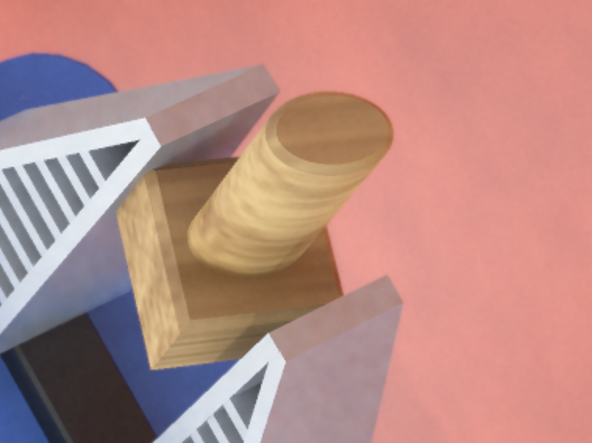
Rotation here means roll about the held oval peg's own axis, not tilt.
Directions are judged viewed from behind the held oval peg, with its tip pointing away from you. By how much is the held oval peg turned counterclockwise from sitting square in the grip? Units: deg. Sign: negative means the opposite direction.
+18
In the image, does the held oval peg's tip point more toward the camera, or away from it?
toward
